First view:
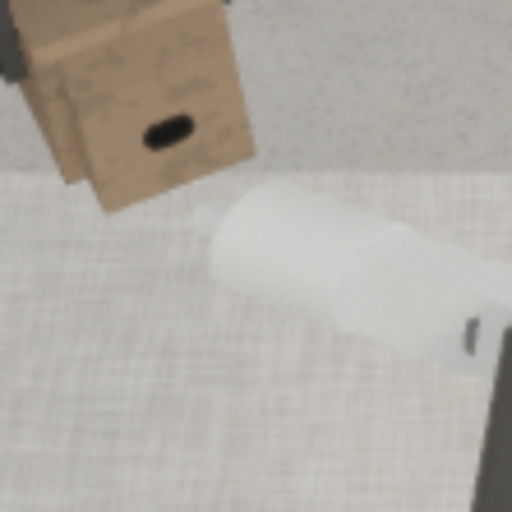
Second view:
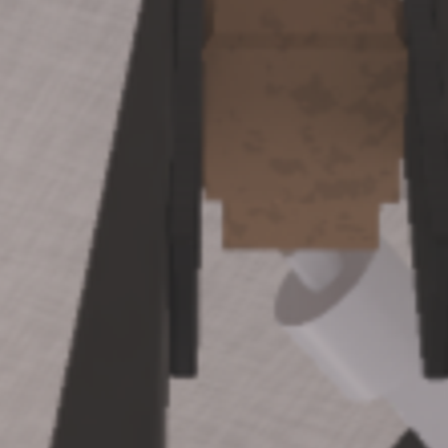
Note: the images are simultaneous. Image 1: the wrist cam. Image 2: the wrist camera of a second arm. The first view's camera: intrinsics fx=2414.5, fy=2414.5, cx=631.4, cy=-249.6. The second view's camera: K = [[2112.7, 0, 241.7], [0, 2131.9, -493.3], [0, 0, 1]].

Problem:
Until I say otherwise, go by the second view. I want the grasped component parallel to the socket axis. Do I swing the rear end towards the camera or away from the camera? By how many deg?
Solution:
towards, 2°
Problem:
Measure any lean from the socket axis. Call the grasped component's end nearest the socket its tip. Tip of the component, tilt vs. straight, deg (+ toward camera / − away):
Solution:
2°
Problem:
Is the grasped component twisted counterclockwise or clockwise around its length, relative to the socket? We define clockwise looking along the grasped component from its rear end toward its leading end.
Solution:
clockwise
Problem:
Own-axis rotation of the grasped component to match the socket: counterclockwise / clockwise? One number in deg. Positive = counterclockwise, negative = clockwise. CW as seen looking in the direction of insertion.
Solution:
+27
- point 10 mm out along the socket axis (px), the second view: (297, 282)
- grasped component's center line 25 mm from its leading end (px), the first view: (470, 313)
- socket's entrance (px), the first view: (169, 132)
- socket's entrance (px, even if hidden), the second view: (299, 198)
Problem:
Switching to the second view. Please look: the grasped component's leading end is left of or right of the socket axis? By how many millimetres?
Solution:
left, 0.2 mm
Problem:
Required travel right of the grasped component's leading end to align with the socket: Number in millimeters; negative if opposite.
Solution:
+0.2
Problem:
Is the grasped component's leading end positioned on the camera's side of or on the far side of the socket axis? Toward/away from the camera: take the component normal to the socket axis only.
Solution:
far side
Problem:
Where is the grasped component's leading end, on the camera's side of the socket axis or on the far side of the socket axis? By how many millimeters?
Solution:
far side, 2.8 mm
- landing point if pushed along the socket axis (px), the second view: (297, 174)
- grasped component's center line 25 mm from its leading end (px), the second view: (439, 400)
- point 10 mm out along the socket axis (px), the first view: (210, 205)
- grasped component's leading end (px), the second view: (296, 239)
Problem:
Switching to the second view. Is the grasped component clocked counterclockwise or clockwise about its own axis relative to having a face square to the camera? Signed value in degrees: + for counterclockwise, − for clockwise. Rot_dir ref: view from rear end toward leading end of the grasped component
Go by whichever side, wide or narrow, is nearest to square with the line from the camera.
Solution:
+1
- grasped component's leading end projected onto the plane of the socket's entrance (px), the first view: (174, 158)
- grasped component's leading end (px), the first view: (205, 214)
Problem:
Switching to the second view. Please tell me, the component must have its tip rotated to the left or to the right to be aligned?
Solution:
To the right.
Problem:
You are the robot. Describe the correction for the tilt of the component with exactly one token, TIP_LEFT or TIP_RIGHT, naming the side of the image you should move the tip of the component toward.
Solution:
TIP_RIGHT
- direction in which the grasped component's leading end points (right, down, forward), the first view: [-0.88, -0.22, 0.43]
